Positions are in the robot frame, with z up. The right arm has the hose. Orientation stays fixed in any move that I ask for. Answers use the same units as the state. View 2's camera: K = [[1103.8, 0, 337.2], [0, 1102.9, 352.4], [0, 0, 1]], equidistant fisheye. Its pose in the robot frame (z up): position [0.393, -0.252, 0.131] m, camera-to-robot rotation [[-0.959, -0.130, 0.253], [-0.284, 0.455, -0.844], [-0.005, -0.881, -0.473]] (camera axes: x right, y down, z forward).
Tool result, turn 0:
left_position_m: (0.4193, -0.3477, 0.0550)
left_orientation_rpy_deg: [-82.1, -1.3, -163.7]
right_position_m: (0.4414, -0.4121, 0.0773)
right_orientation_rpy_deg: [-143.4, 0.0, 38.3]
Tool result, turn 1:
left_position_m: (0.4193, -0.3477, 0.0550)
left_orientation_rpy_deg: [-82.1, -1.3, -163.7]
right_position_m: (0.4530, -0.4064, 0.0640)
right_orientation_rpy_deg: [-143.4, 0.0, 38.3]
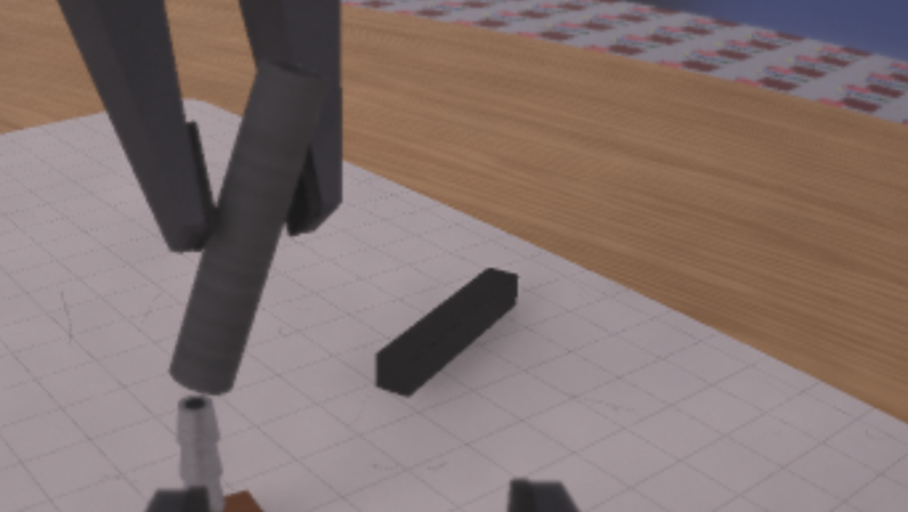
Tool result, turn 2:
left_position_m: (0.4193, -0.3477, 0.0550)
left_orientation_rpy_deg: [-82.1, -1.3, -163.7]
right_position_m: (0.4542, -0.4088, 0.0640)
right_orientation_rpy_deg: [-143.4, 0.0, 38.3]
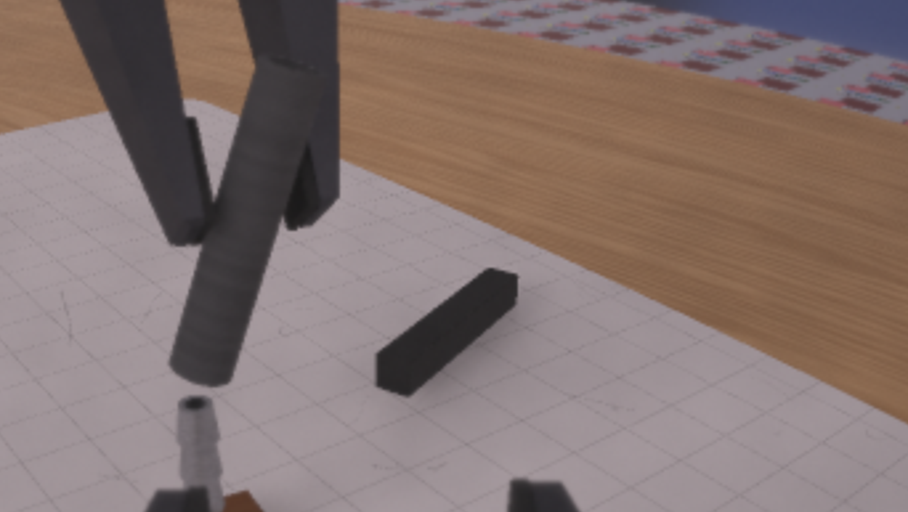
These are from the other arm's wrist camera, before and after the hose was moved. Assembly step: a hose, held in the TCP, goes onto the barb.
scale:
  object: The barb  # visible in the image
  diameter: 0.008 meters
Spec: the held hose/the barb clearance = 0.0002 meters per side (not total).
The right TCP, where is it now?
(0.4542, -0.4088, 0.0640)

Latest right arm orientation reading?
[-143.4, 0.0, 38.3]

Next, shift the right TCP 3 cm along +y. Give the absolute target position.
(0.4542, -0.3788, 0.0640)
